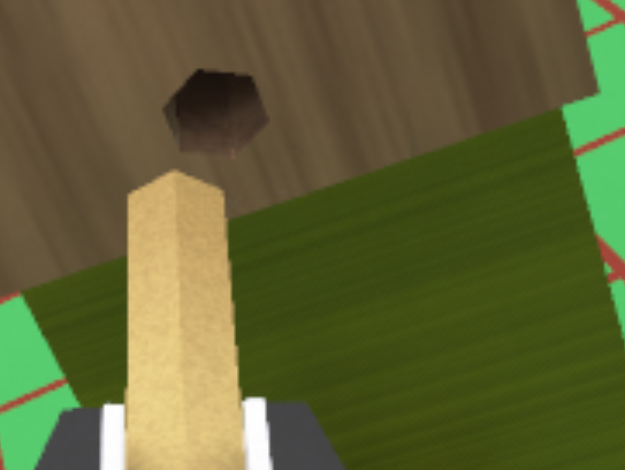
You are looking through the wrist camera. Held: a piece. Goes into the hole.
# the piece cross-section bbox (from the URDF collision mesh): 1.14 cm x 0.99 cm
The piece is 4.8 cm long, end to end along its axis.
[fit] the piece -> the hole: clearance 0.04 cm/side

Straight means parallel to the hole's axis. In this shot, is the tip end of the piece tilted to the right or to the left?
It's tilted to the right.
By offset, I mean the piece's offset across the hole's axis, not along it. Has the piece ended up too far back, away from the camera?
Yes
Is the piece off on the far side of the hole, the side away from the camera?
Yes
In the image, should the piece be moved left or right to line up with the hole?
Right
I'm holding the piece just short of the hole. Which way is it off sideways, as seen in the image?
Left.
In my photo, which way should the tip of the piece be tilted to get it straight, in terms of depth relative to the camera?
Away from the camera
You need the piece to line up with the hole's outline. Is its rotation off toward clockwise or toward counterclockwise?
It's off toward clockwise.
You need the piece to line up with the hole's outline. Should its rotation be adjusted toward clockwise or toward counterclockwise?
It should be adjusted toward counterclockwise.
